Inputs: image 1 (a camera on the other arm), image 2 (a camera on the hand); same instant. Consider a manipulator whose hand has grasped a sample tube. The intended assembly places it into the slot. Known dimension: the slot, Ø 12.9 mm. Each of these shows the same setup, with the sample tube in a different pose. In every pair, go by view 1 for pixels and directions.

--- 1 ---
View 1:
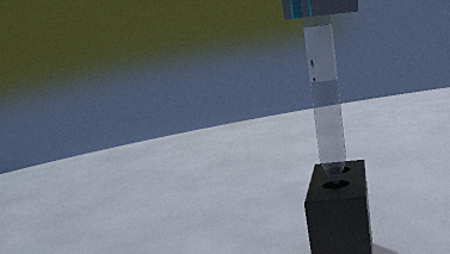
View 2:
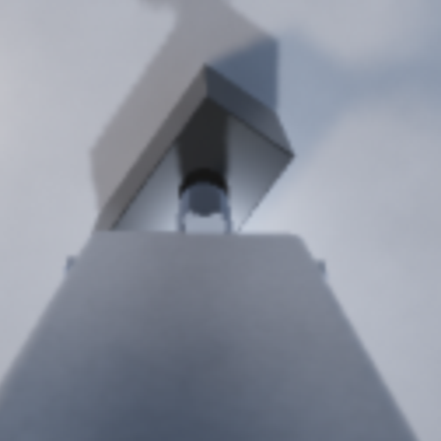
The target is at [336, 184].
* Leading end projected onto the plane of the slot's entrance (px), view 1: [336, 184]

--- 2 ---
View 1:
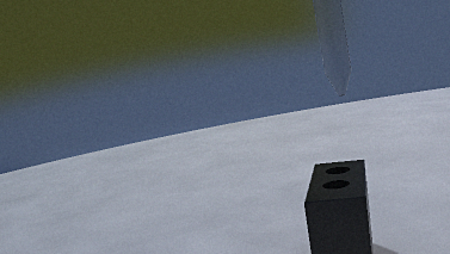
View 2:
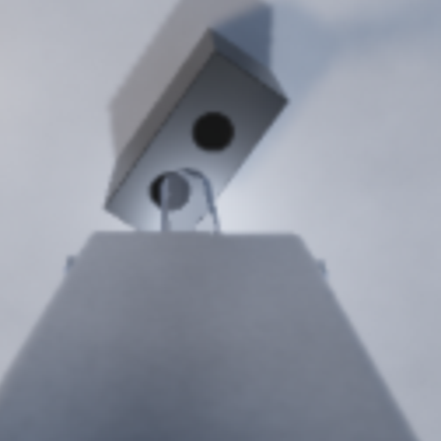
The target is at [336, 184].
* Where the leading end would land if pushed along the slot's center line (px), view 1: [351, 179]

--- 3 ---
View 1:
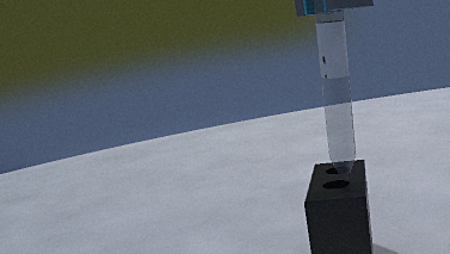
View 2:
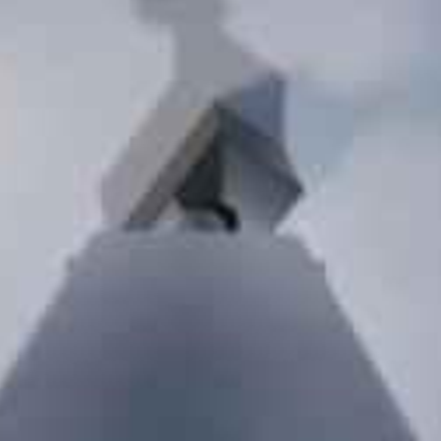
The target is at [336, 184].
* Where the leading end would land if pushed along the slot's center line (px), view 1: [345, 183]

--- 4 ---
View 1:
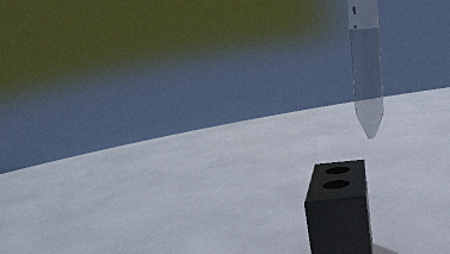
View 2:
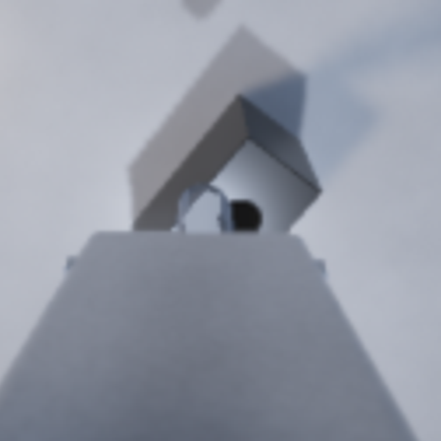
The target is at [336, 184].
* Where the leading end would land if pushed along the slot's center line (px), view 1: [375, 185]

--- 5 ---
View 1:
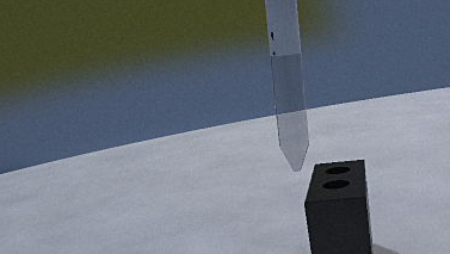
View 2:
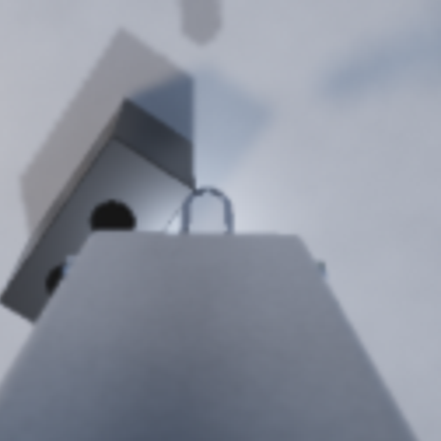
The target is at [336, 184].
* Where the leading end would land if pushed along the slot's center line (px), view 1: [302, 205]

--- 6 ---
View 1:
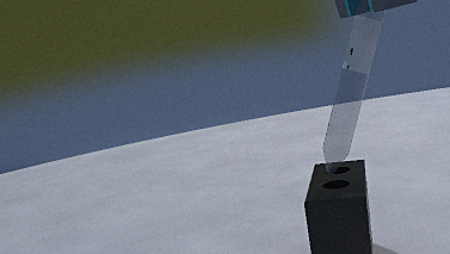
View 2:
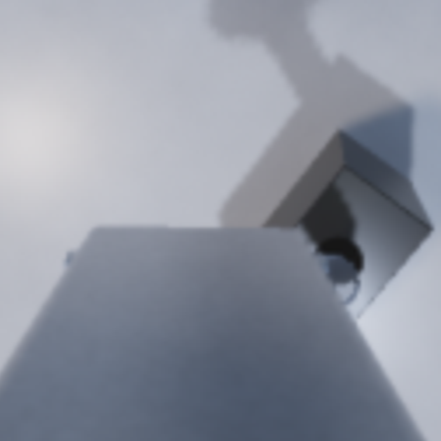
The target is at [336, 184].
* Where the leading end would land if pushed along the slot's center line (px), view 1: [331, 185]
